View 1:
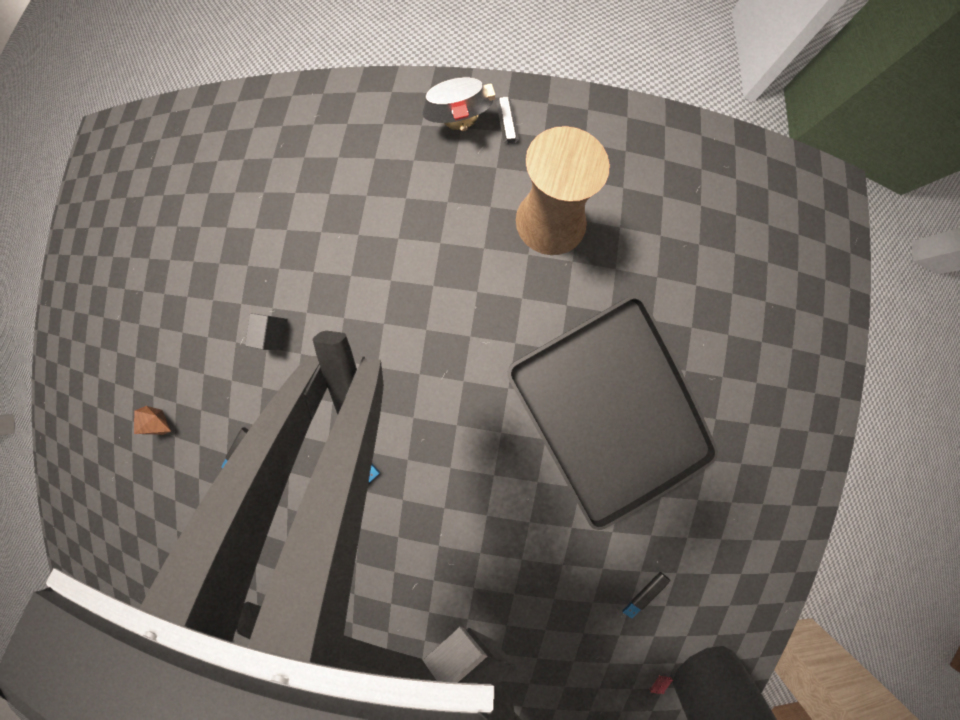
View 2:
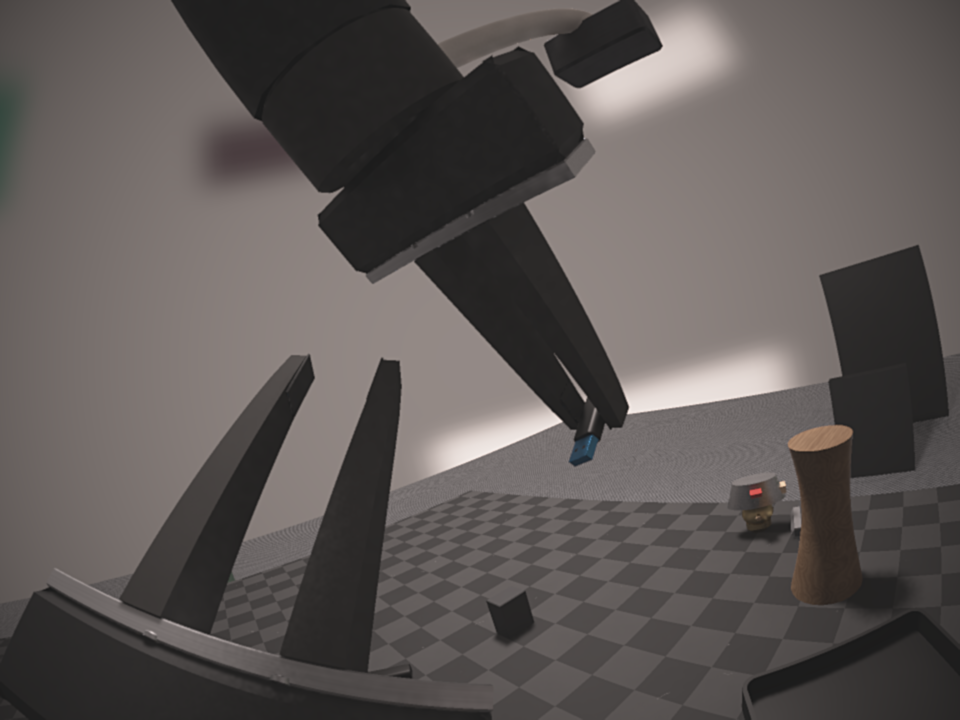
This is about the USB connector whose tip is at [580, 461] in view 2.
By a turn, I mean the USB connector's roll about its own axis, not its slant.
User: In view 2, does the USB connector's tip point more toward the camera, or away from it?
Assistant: Toward
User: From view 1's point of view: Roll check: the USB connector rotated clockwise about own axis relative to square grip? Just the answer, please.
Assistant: Yes
